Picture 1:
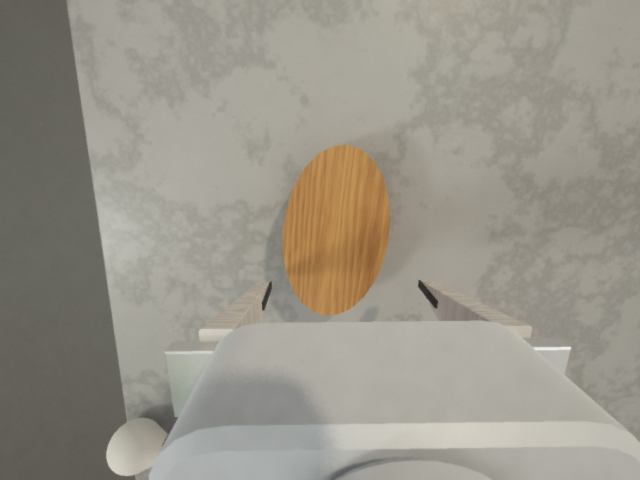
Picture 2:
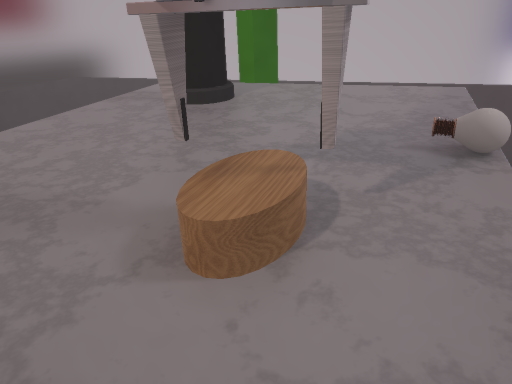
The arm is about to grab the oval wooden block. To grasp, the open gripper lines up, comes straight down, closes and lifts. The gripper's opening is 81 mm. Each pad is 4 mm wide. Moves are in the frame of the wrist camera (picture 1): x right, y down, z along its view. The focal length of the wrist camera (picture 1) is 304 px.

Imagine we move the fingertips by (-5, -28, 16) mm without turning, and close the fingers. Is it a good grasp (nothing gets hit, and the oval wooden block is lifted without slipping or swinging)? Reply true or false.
true

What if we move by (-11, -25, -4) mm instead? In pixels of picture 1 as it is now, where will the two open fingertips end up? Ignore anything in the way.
(250, 240) and (400, 239)

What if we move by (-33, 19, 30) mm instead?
(228, 306) and (352, 305)

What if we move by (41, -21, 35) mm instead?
(342, 246) and (463, 245)

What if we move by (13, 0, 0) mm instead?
(295, 284) and (441, 283)

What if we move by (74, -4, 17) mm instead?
(398, 273) and (530, 272)
